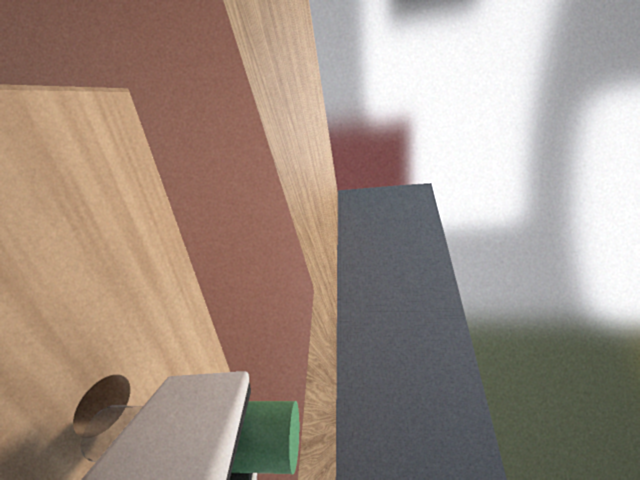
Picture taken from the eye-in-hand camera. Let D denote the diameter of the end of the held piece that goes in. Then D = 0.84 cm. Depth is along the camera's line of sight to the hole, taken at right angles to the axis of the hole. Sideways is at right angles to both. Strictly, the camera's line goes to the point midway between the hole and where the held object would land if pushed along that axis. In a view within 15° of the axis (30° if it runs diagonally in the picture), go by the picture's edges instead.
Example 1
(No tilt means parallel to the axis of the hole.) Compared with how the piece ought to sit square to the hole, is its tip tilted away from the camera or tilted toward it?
Toward it
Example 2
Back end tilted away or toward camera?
away
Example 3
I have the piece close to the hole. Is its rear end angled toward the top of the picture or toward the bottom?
Top
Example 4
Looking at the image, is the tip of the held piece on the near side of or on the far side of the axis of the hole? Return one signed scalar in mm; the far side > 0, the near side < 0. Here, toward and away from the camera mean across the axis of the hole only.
-0.2
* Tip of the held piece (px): (99, 432)
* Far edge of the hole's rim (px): (123, 411)
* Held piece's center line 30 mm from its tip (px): (259, 434)
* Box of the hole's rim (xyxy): [73, 374, 130, 437]
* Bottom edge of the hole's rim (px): (82, 437)
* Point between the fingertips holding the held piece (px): (216, 414)
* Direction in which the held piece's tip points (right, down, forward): [-0.99, 0.06, 0.10]
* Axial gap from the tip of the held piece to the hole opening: 3.2 mm
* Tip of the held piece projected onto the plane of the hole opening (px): (88, 427)
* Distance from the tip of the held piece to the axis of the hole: 4.0 mm
